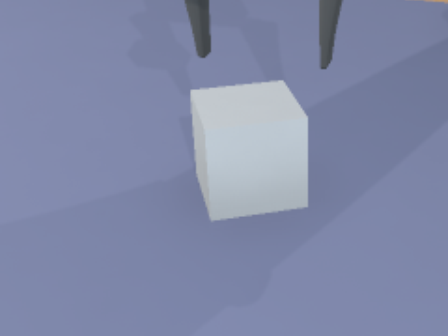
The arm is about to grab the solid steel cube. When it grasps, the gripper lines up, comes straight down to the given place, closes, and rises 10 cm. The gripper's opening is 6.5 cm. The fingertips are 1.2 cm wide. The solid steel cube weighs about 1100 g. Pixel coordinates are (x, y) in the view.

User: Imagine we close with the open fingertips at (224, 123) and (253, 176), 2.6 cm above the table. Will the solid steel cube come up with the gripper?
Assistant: Yes
